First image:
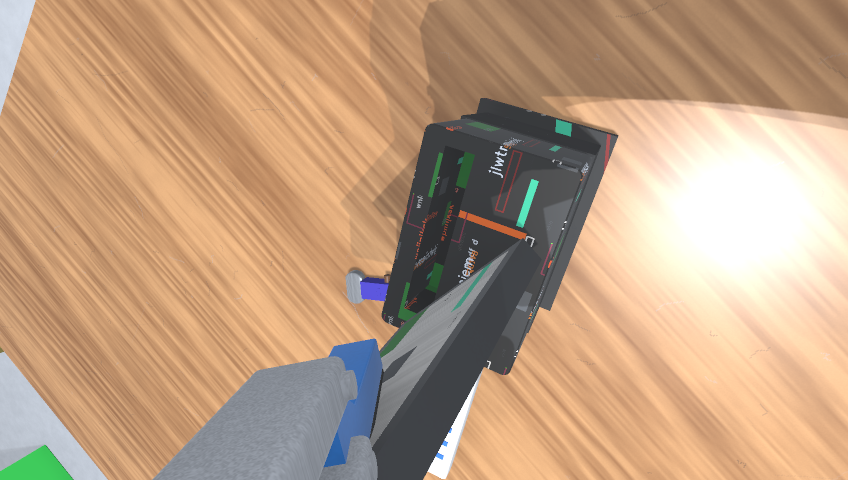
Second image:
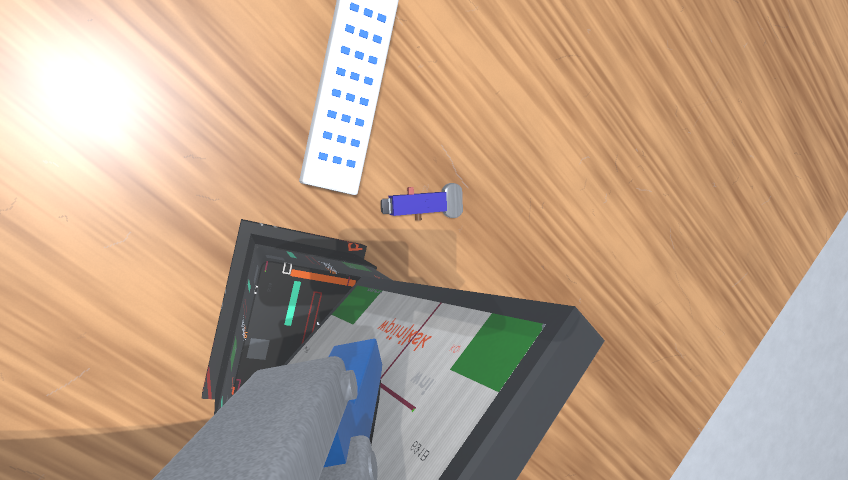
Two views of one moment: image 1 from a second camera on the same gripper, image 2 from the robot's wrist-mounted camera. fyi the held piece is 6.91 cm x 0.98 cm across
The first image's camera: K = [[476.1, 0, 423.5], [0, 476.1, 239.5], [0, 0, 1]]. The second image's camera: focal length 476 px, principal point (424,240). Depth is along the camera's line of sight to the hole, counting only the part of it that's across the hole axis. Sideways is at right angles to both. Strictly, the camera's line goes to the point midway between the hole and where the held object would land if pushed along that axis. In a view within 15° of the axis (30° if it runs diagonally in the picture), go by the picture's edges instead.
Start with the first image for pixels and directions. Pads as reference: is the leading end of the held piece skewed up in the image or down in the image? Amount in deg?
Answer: up, 7°
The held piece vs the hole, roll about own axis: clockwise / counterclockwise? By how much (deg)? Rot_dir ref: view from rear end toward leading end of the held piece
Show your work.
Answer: Across its leading end, its midline runs from (459,286) to (472,301)
Matched to the hole, that would run from (456,289) to (475,297)
So it's rolled about 32° clockwise
Answer: clockwise, 32°
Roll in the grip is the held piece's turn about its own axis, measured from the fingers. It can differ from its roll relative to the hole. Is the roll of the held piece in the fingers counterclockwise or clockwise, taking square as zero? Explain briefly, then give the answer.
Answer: Across its leading end, its midline runs from (459,286) to (472,301)
Square in the fingers, that would run from (463,284) to (468,302)
So it's rolled about 31° counterclockwise
Answer: counterclockwise
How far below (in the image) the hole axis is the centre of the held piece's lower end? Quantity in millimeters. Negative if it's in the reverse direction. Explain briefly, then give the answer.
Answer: Leading end at (465,293), hole at (436,237)
Gap along the axis ≈ 5.0 mm
Pushed straight in, it lands at (469,289)
Its miss has a component of 46.9 px down in the image
Scale that way ≈ 2.39 px/mm
Offset = 46.9 / 2.39 = 19.6 mm
Answer: 19.6
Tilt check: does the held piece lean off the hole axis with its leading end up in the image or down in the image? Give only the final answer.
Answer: up
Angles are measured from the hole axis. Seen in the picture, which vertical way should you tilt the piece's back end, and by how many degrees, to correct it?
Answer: Up, 8°
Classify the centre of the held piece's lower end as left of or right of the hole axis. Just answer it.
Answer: right
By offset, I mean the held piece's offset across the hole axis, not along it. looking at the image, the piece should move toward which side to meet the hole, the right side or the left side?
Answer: the left side
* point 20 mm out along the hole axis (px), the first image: (416,252)
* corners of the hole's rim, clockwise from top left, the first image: (445,145), (475,154), (428,318), (403,308)
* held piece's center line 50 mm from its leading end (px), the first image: (406,374)
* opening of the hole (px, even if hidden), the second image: (345,385)
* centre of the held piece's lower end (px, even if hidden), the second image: (312,348)
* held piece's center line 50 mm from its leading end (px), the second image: (348,379)
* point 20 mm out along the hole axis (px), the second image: (357,406)
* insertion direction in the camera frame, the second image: [-0.38, -0.12, 0.92]
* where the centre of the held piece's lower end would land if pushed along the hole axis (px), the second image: (310,344)
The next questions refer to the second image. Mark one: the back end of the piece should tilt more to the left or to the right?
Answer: left
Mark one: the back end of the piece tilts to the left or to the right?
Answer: right
